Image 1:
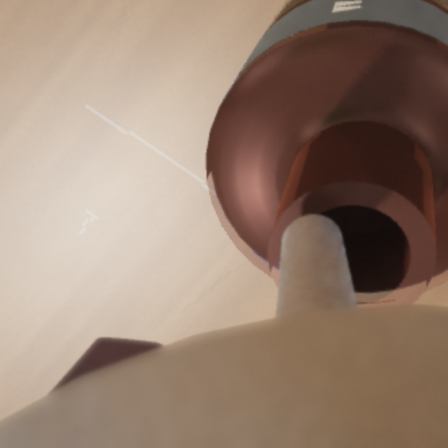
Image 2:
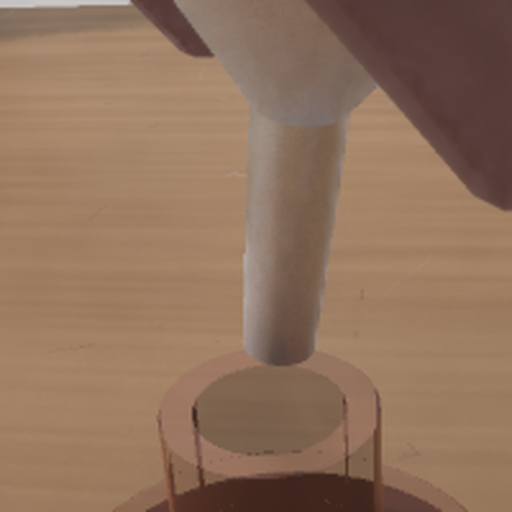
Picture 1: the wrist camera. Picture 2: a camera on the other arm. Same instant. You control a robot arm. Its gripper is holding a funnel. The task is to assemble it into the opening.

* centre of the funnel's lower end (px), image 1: (312, 241)
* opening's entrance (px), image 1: (352, 256)
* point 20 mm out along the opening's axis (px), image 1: (338, 367)
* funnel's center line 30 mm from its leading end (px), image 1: (323, 414)
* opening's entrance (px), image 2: (269, 408)
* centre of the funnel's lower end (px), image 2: (278, 342)
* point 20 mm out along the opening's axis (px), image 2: (255, 211)
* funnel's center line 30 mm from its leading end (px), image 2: (305, 49)
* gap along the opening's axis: 3 mm
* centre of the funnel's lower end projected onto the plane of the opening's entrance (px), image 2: (280, 371)
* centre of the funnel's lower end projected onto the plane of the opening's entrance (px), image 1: (315, 227)
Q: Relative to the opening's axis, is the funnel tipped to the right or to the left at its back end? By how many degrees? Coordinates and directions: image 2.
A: right, 7°
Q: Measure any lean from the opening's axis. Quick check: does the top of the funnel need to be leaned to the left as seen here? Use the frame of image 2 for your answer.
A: Yes.
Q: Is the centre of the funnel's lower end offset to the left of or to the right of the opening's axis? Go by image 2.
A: right
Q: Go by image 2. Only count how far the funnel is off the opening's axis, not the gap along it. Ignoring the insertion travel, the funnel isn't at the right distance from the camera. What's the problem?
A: It's too far from the camera.
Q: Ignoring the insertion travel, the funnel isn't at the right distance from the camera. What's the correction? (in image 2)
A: Bring it closer to the camera.
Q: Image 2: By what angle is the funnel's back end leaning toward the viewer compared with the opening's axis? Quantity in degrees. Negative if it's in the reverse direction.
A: 6
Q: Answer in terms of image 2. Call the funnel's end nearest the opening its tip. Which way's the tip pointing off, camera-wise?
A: Away from the camera.
